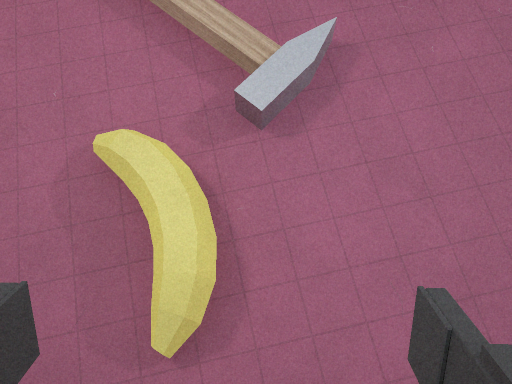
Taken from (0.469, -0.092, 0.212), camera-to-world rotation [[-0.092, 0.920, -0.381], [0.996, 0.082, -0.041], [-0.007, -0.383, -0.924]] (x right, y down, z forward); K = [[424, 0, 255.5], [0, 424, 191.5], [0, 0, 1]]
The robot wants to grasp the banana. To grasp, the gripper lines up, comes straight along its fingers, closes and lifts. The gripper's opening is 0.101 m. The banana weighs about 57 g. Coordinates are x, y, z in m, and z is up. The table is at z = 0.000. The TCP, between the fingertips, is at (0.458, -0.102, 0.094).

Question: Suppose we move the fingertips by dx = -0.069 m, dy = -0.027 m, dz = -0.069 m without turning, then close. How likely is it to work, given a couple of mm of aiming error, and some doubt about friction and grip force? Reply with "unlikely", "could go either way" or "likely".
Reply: could go either way

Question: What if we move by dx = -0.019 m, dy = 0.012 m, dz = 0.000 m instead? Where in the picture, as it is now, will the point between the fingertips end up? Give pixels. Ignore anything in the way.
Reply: (273, 257)

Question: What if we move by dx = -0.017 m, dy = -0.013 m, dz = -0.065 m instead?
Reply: (209, 293)

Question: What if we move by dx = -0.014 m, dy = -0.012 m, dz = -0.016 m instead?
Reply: (193, 276)

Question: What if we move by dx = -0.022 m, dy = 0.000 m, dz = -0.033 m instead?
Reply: (236, 267)

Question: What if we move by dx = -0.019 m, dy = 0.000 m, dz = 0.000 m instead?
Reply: (231, 252)

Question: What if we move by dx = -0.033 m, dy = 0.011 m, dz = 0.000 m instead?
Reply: (271, 207)

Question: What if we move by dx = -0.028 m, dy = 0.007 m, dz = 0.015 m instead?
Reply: (256, 207)

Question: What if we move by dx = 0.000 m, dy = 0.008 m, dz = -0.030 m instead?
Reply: (252, 332)
